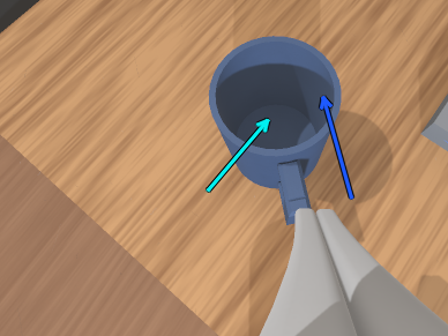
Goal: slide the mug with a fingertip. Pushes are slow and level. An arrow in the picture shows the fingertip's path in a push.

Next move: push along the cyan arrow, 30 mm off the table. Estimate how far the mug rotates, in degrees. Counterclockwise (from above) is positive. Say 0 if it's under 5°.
-35
